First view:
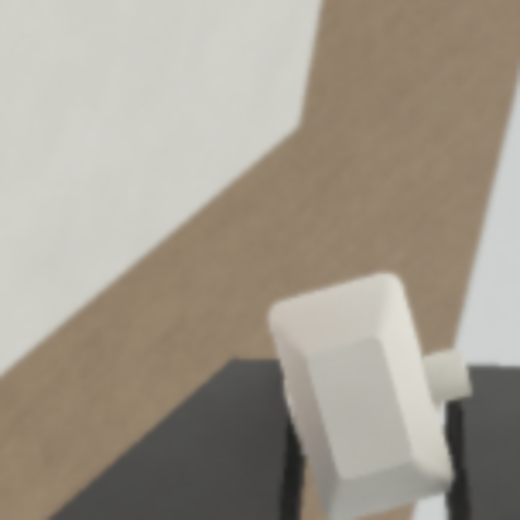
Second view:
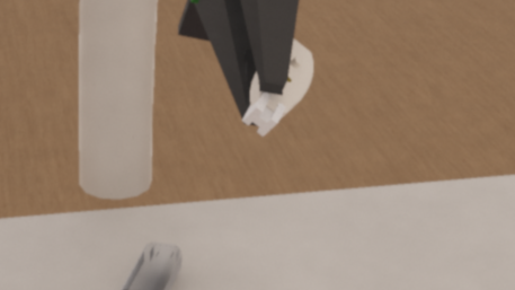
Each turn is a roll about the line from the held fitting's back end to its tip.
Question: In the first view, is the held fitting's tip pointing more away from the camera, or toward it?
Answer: away
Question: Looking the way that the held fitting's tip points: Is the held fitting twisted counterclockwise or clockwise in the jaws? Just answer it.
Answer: counterclockwise
